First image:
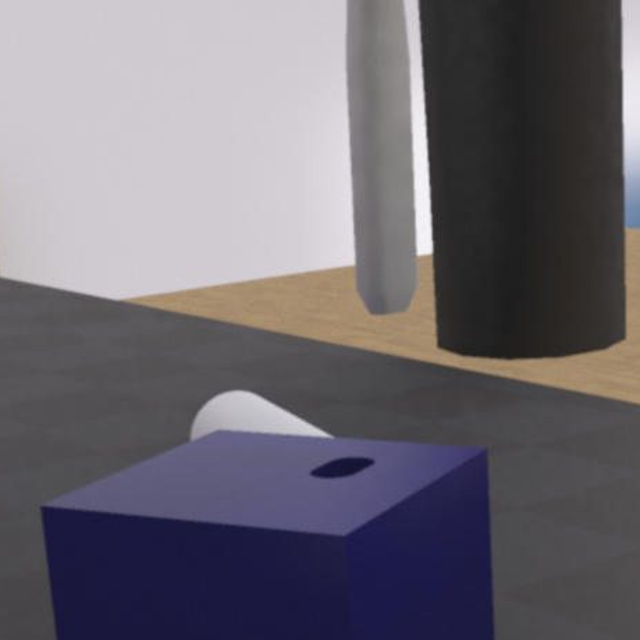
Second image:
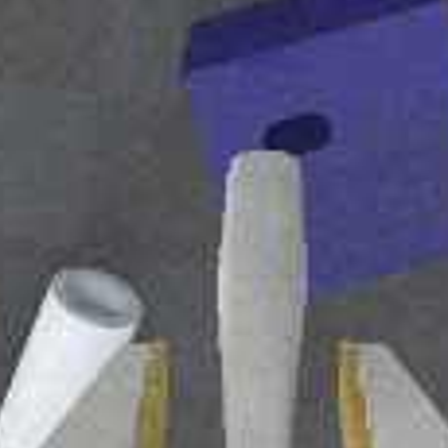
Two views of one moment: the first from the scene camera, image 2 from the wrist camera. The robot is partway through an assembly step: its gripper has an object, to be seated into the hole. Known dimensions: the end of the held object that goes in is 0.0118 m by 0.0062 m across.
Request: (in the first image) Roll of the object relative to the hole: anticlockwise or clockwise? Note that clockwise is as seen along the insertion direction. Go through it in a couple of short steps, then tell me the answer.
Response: Across its leading end, its midline runs from [380, 311] to [396, 312]
Matched to the hole, that would run from [378, 311] to [398, 312]
So it's rolled about 17° clockwise
So: Clockwise
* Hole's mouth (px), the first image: [342, 467]
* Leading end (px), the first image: [388, 311]
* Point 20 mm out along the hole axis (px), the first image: [334, 349]
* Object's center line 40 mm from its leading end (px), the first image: [377, 56]
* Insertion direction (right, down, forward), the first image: [0.05, 0.96, 0.28]
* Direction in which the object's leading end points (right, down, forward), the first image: [0.03, 0.96, 0.26]
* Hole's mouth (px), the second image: [297, 136]
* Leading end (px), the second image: [265, 160]
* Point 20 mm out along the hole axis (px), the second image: [301, 179]
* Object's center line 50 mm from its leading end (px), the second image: [261, 327]
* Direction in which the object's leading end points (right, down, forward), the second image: [0.02, -0.46, 0.89]
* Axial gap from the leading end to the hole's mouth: 25.5 mm
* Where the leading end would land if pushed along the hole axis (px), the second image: [263, 106]
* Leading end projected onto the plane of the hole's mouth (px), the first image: [396, 463]
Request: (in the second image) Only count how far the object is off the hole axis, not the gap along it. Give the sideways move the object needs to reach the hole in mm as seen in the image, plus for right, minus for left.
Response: +6.1 mm
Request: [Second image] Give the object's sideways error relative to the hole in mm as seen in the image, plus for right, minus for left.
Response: -6.1 mm
